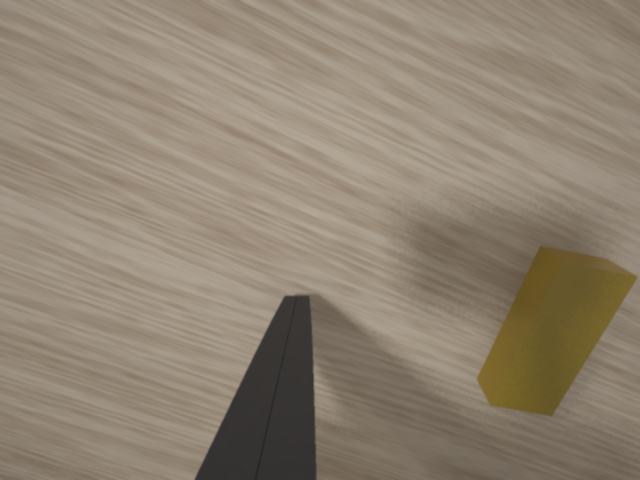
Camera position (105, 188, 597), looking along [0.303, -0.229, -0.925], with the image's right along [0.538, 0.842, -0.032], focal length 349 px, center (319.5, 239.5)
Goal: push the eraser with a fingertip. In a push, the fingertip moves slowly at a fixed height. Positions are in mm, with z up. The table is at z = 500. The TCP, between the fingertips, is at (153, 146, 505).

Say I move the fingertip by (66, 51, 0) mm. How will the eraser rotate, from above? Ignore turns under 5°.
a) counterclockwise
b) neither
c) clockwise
a
